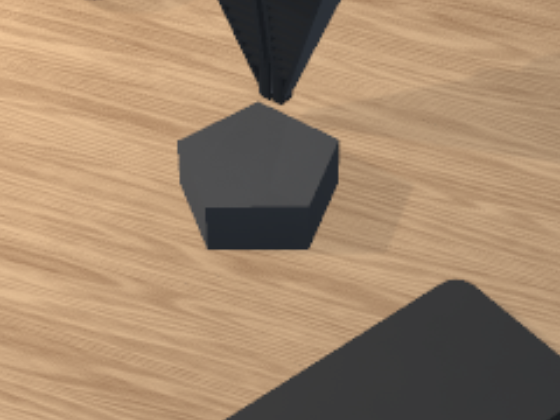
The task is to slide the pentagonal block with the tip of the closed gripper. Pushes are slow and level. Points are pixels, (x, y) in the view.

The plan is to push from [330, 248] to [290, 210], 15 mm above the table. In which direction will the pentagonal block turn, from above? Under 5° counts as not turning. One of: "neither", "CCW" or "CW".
neither
